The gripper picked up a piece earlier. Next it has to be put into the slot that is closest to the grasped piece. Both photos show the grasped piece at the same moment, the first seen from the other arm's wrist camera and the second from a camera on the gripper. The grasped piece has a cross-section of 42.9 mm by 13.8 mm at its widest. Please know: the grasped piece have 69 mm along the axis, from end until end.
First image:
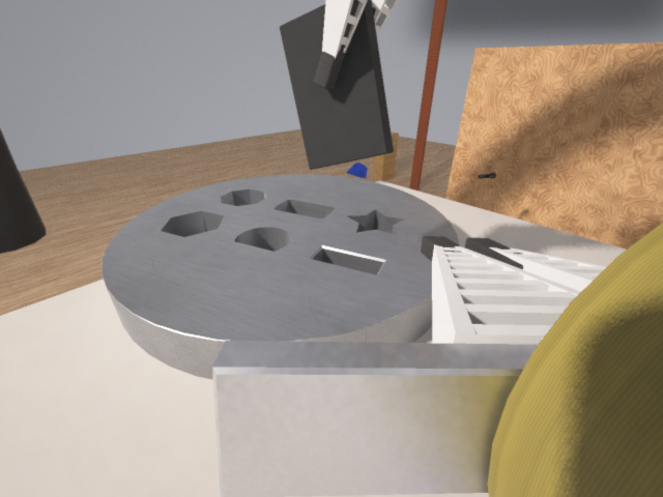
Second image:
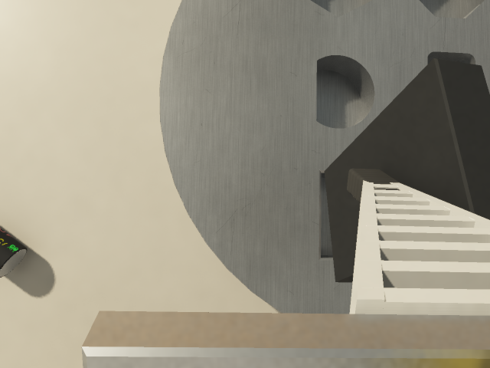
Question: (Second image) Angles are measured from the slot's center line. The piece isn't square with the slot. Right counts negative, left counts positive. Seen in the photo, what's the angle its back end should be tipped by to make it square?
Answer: 10°
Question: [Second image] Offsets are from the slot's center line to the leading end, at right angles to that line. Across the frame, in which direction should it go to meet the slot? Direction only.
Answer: right
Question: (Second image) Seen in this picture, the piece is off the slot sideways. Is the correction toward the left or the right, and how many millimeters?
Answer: Toward the right, 17.6 mm
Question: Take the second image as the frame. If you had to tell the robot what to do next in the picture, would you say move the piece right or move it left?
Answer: I'd say move it right.
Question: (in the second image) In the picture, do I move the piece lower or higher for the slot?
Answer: Move it higher in the picture.
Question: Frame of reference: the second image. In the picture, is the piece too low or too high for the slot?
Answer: It's too low in the picture.
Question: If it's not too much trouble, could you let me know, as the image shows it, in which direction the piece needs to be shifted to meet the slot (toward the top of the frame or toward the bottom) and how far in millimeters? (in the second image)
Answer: Toward the top of the frame, 5.6 mm
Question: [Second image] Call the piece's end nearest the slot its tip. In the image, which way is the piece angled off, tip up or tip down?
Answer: Tip down
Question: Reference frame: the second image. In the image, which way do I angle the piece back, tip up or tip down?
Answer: Tip up
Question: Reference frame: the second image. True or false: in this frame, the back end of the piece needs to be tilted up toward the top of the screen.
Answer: False
